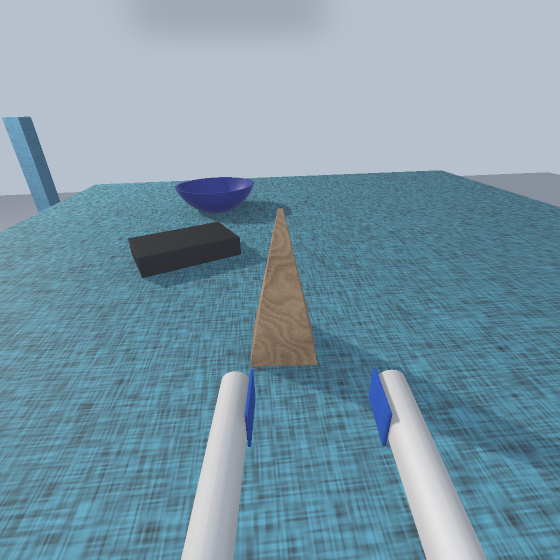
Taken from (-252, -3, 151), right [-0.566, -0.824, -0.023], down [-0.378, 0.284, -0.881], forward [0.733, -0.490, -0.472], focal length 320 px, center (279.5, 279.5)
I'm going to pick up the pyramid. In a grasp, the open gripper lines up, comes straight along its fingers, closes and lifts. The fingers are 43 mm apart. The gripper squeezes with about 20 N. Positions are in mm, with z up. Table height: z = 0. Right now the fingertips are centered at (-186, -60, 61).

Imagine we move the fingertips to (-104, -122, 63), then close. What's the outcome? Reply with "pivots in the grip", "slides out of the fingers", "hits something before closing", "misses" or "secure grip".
hits something before closing
